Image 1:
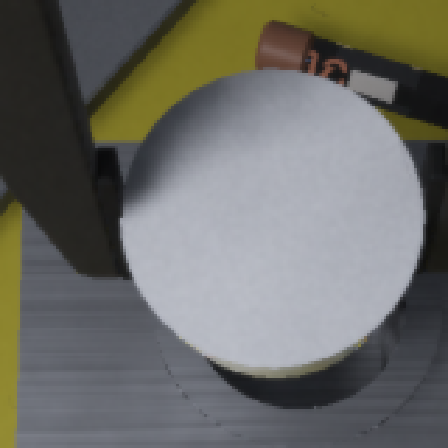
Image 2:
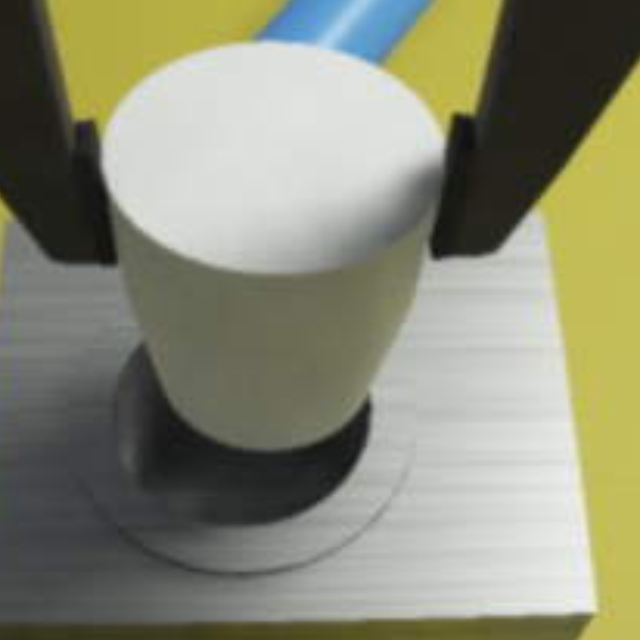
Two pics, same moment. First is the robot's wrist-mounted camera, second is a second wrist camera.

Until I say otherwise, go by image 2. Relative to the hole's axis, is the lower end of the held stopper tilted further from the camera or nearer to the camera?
Nearer
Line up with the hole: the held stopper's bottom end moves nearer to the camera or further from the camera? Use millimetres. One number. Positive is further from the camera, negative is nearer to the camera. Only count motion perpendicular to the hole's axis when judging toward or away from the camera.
-0.1
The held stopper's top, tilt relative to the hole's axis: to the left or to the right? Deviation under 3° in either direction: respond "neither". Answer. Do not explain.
neither
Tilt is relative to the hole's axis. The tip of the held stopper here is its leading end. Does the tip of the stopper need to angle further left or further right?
Further right
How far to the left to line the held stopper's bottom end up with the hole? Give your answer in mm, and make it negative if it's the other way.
+2.9
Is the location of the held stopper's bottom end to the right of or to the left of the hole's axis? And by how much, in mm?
Right, 2.9 mm
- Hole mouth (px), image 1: (298, 304)
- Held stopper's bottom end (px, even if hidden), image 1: (278, 281)
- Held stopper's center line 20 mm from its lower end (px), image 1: (274, 244)
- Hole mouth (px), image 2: (241, 407)
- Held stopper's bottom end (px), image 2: (266, 362)
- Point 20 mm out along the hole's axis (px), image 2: (237, 312)
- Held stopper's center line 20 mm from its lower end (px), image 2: (271, 234)
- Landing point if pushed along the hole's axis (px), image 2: (266, 406)
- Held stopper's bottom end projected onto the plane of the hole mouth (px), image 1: (277, 305)
